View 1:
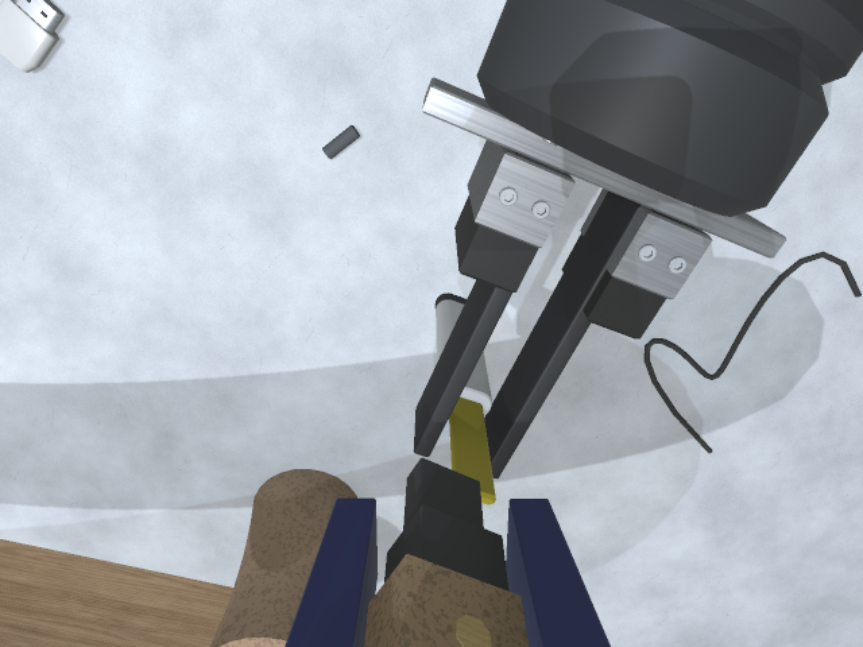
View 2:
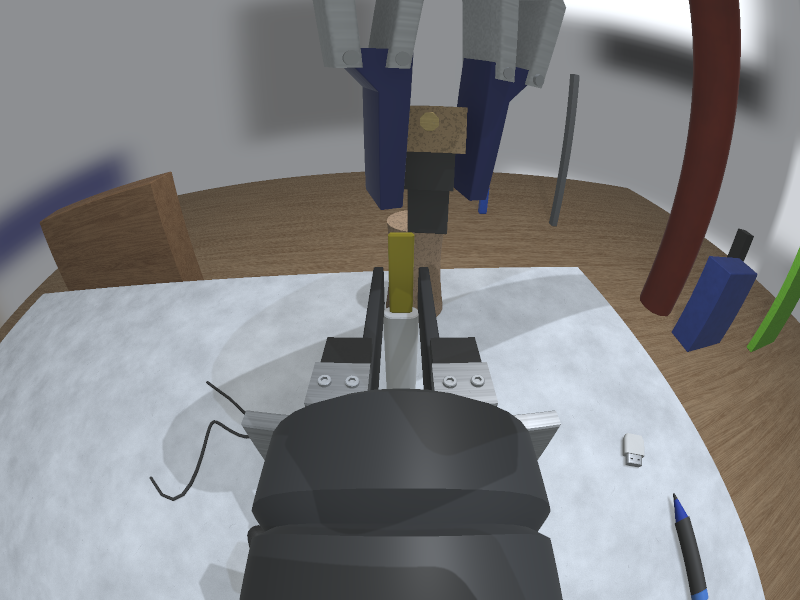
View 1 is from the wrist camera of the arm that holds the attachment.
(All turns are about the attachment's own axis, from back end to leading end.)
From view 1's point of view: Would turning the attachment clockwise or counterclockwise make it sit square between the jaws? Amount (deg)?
Counterclockwise, 28 degrees
